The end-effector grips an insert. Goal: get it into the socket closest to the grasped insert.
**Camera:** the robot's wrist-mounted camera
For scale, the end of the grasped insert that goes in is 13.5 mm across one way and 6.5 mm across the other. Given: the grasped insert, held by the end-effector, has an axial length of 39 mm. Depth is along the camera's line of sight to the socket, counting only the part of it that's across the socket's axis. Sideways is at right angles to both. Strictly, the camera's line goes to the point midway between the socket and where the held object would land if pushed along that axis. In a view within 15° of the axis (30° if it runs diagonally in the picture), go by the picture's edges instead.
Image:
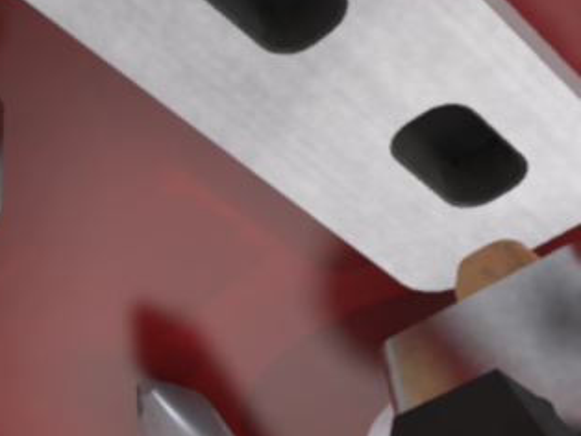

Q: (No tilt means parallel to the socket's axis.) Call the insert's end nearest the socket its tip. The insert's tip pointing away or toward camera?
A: toward

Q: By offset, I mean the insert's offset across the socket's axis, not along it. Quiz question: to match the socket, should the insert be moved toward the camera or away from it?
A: Away from it
